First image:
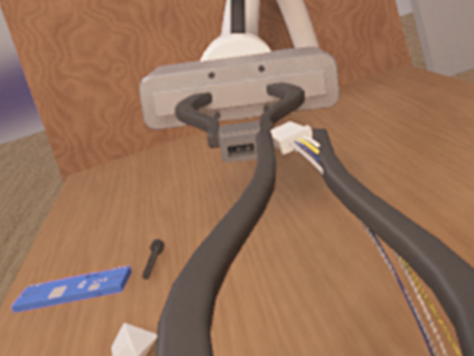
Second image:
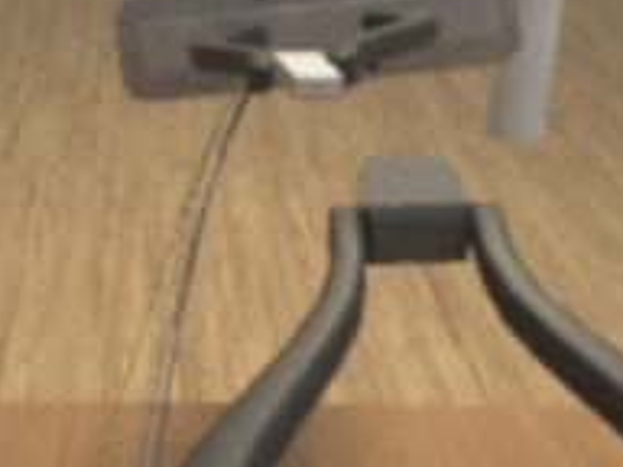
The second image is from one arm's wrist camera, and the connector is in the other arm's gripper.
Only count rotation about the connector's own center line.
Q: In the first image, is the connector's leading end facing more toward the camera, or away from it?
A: away
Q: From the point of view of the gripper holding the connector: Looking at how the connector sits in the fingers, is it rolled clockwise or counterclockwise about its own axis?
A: counterclockwise
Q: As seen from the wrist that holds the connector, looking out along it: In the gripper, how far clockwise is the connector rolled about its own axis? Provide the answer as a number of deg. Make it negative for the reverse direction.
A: -16
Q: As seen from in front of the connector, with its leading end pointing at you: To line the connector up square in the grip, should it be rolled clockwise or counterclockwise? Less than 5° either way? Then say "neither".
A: counterclockwise
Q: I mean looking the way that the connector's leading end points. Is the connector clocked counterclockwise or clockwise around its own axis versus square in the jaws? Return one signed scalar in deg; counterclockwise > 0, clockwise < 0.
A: 16
